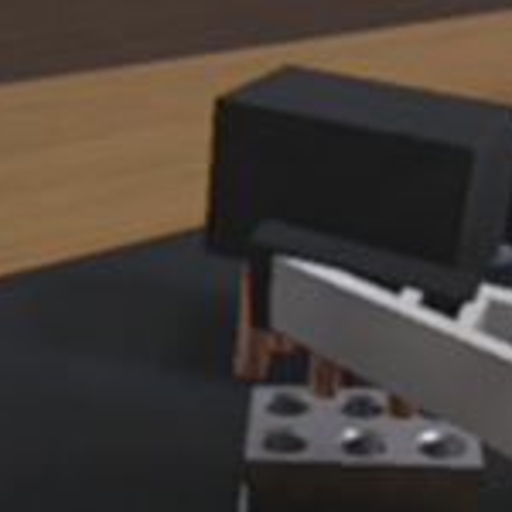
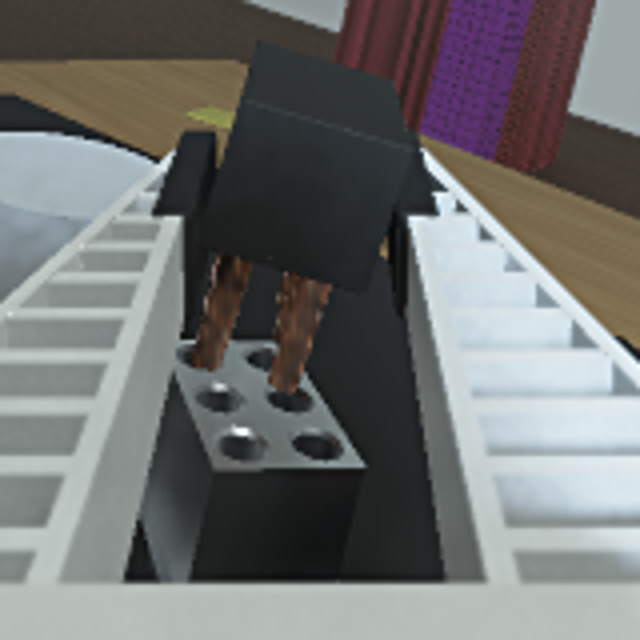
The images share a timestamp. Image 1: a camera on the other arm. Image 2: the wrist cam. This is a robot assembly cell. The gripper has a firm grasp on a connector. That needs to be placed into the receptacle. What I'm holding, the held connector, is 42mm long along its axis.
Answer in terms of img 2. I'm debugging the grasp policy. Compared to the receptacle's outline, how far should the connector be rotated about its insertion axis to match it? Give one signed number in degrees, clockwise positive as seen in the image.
-21°

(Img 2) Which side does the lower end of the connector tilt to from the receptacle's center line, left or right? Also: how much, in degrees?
left, 4°

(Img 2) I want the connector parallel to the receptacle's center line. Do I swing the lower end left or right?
right

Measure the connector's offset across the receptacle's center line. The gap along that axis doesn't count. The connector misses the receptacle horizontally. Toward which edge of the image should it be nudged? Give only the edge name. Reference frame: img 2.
right

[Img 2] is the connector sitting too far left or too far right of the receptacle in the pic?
too far left

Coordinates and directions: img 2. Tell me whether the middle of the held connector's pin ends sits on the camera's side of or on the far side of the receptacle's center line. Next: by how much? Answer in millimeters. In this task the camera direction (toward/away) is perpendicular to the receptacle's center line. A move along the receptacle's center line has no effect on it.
far side, 3 mm

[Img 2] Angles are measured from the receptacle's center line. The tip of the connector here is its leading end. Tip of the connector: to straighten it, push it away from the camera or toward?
Toward

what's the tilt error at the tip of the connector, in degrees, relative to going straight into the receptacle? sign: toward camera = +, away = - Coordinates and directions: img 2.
-3°
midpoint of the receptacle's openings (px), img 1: [362, 424]
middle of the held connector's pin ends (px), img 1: [337, 377]
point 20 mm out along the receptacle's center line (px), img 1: [368, 307]
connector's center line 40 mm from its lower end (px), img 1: [370, 118]
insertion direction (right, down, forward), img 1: [0.02, 0.85, 0.52]
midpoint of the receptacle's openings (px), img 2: [254, 397]
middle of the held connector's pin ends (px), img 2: [250, 331]
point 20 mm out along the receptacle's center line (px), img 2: [283, 279]
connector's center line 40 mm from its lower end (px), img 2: [322, 102]
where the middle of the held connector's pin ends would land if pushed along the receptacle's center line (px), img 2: [238, 383]
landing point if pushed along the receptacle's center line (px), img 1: [335, 428]

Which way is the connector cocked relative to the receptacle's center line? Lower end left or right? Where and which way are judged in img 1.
left
